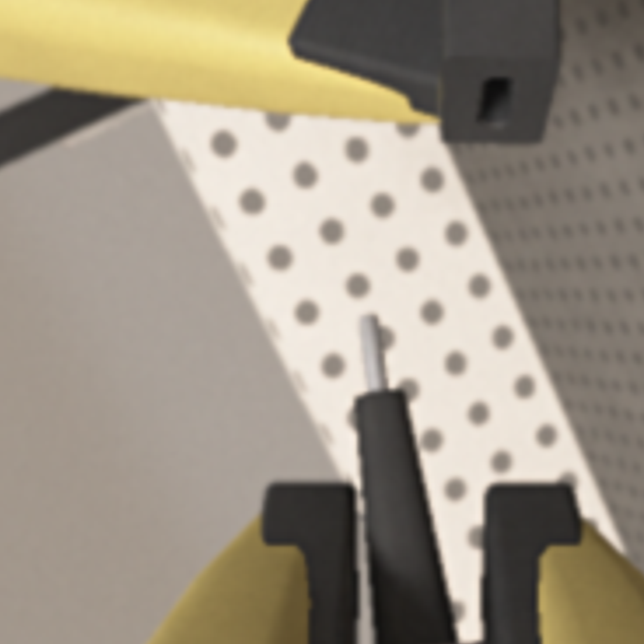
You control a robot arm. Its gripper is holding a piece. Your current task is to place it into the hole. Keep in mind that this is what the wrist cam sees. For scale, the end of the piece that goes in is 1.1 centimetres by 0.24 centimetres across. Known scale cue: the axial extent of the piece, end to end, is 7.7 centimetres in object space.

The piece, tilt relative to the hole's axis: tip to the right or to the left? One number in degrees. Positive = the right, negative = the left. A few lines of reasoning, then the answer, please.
Tip at [368, 328]
30 mm back along its center line: [406, 585]
If it were straight, that would be at [366, 588]
The difference has a component of 39.2 px to the right
At about 9.03 px/mm, that's 39.2 / 9.03 = 4.3 mm
Its rear end leans asin(4.3 / 30) = 8° that way, so its tip points to the left
So: -8
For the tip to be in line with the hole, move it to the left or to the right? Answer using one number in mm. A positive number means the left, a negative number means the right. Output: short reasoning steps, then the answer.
Tip at [368, 328], hole at [496, 103]
Gap along the axis ≈ 29.5 mm
Pushed straight in, it lands at [370, 91]
Its miss has a component of 126.0 px to the left
Scale that way ≈ 8.31 px/mm
Offset = 126.0 / 8.31 = 15.2 mm
So: -15.2
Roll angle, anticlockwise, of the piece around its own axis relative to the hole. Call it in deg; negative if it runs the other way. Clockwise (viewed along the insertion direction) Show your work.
Across its tip, its midline runs from [359, 329] to [378, 327]
Matched to the hole, that would run from [359, 329] to [378, 327]
So it's rolled about 0°
So: 0
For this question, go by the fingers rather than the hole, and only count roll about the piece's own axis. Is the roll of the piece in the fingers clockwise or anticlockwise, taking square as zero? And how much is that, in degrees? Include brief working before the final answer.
Across its tip, its midline runs from [359, 329] to [378, 327]
Square in the fingers, that would run from [359, 329] to [378, 327]
So it's rolled about 0°
So: 0°
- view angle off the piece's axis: 72°
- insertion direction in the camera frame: [0.00, -0.98, 0.19]
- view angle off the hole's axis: 63°
